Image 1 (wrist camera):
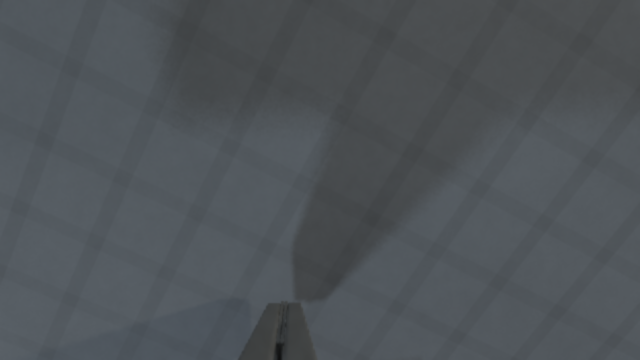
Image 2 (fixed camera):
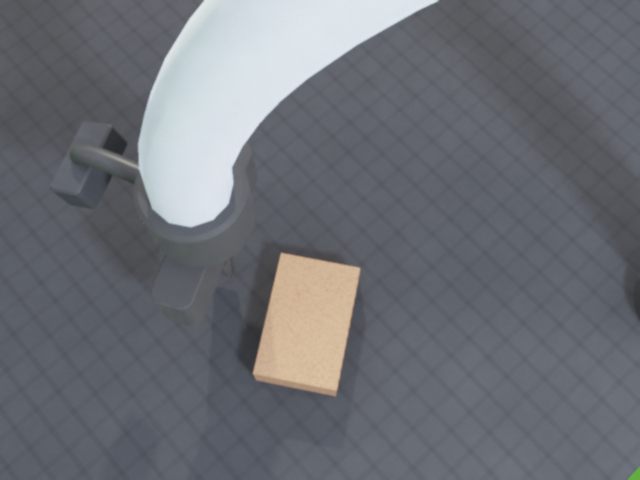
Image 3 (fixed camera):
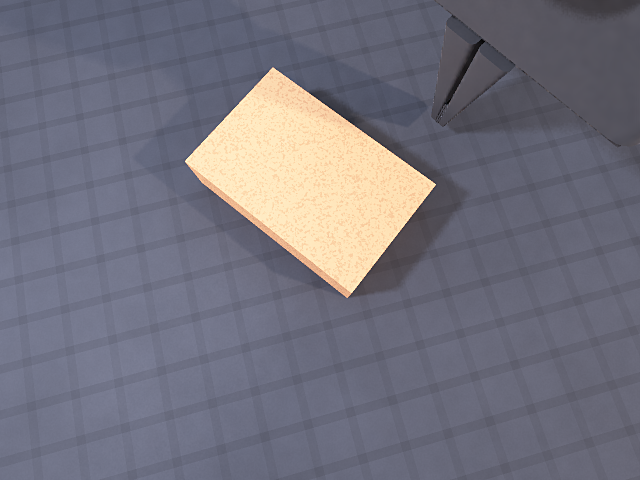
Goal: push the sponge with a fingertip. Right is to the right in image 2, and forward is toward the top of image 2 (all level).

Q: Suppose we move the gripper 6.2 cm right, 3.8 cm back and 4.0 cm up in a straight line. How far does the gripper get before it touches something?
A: All the way
